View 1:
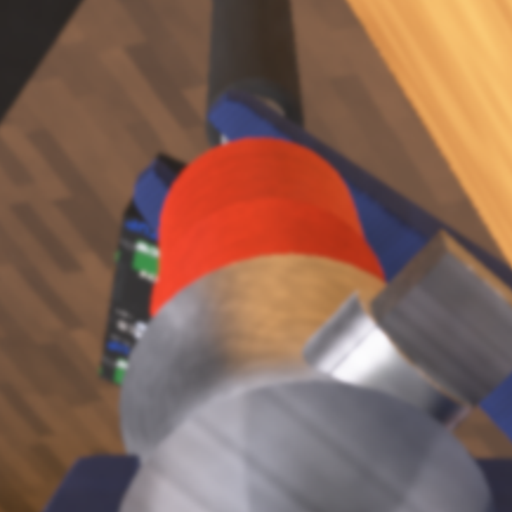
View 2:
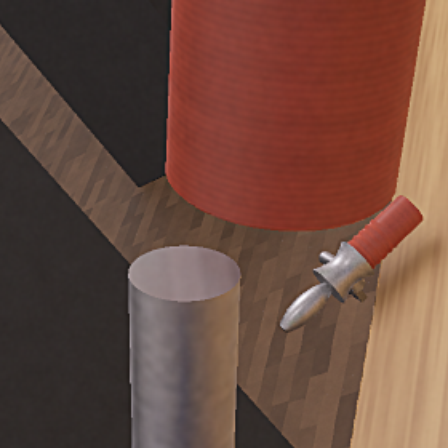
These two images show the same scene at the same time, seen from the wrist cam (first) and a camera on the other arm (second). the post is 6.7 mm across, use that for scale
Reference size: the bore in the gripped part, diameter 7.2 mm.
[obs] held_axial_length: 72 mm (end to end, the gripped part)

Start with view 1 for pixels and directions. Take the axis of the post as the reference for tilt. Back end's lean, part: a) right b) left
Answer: a
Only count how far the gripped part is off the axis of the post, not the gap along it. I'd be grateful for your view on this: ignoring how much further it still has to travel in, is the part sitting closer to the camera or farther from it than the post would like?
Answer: closer
